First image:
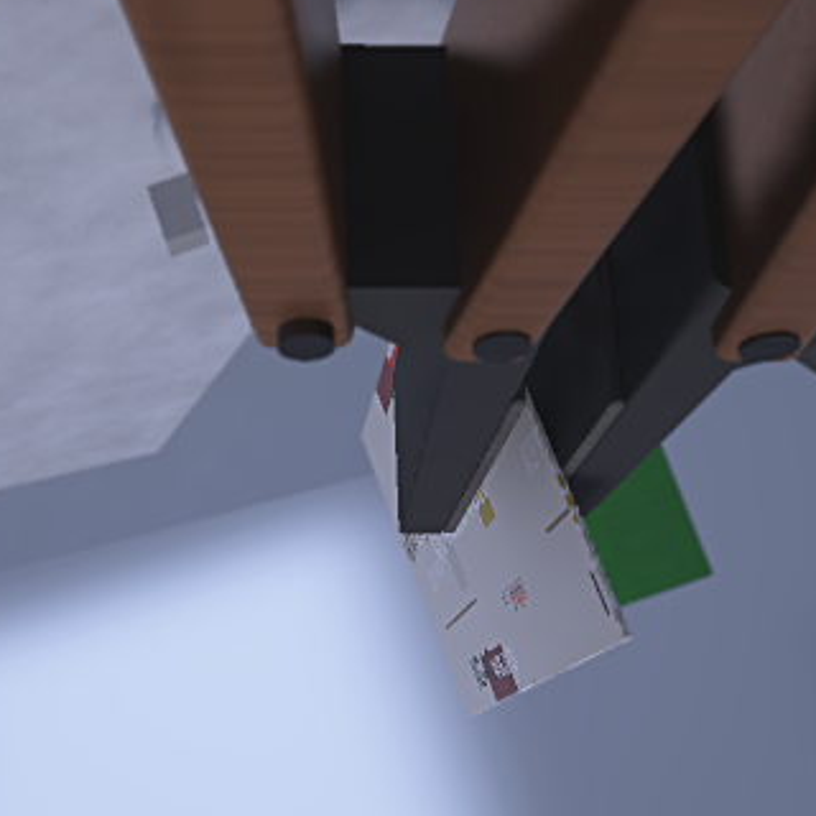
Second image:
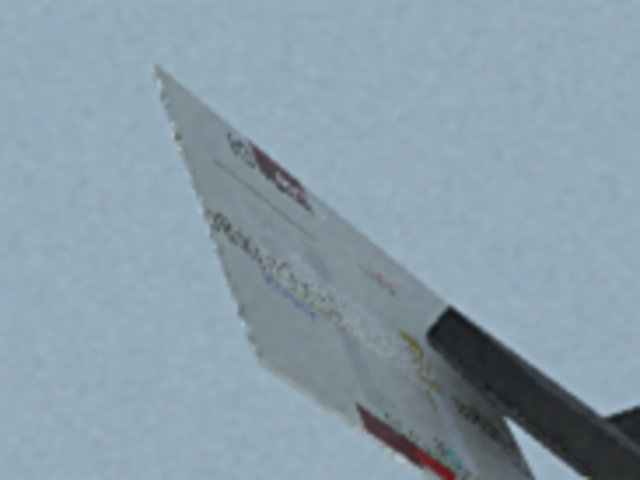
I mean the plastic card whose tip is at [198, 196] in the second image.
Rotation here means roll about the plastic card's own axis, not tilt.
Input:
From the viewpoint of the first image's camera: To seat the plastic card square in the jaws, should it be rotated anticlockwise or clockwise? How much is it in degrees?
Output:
Clockwise, 19 degrees
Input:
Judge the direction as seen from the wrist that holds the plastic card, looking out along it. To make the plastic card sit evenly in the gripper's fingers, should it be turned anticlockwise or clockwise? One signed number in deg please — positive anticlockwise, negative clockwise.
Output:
-19
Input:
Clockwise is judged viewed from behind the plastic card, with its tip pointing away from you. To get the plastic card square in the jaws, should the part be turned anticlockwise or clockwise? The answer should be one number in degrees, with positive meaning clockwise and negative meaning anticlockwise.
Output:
19
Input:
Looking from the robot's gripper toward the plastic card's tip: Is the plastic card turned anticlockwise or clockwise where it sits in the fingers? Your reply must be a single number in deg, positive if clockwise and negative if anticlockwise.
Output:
-19
